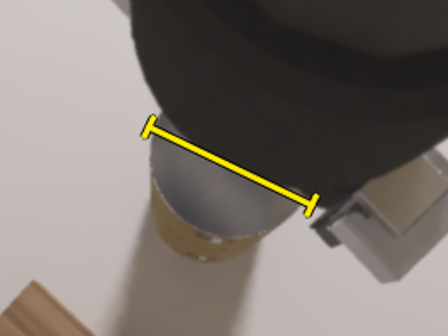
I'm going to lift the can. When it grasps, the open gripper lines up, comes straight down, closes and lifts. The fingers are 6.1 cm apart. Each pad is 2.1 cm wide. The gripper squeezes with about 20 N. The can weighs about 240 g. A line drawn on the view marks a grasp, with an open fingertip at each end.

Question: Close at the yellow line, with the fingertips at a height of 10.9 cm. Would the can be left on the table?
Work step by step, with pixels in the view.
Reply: Open fingertips: (148, 126) and (311, 205)
Way in: clear.
The fingers overlap it by 2.5 cm from their tips.
Width at the pads: 5.2 cm
Once gripped, the pads press on it head-on.
Weight: about 240 g
Center of mass: (219, 182), 0.1 cm horizontally from the middle of where it's gripped
The pads can hold that.
Answer: No.
